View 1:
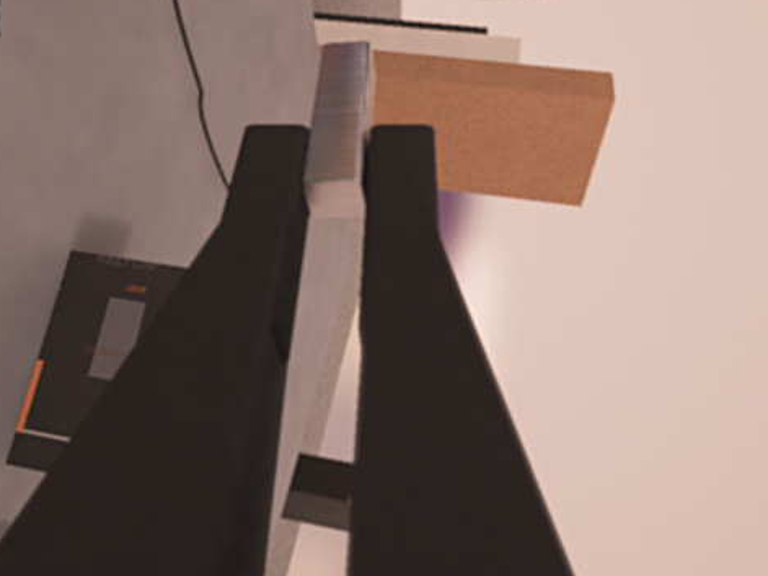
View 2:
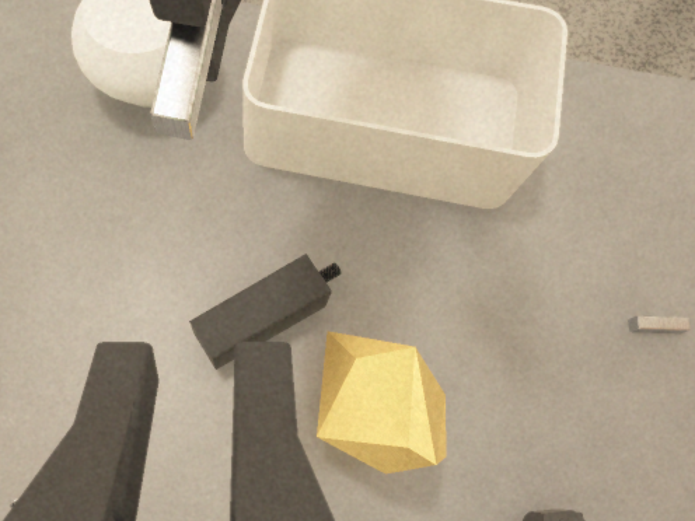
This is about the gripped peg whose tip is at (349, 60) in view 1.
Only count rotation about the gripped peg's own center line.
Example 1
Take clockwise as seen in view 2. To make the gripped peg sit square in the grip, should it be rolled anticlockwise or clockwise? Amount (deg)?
4° anticlockwise
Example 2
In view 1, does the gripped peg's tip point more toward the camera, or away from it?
away
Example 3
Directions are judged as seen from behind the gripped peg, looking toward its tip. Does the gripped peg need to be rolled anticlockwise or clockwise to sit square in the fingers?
clockwise
